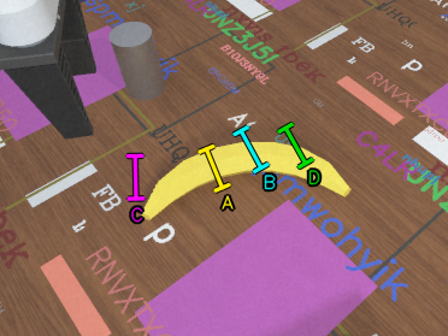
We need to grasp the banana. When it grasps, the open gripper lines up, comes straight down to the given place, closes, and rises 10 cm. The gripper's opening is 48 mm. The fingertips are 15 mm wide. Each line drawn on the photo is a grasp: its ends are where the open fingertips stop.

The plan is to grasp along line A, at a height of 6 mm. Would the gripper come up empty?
No
